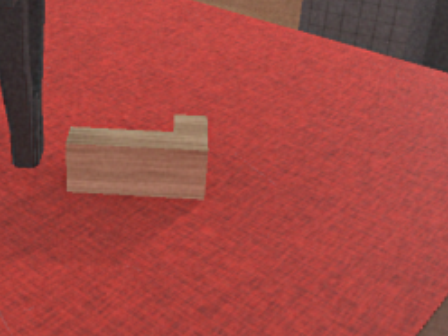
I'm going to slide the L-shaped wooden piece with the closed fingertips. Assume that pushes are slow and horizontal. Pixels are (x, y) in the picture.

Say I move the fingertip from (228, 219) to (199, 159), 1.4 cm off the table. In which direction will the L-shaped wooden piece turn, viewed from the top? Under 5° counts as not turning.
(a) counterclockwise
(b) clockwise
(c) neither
a
